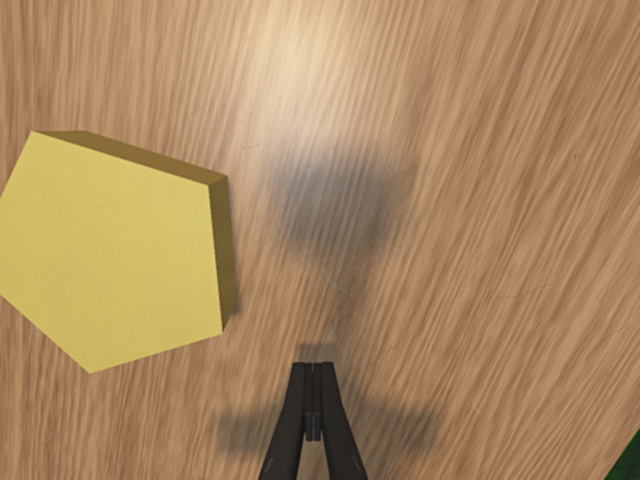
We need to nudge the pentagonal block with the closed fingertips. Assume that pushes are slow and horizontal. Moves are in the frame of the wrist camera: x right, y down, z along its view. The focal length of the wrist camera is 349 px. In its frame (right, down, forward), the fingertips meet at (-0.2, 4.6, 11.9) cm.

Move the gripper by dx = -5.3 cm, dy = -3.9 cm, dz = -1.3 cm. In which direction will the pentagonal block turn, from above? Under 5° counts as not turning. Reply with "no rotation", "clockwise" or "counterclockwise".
no rotation
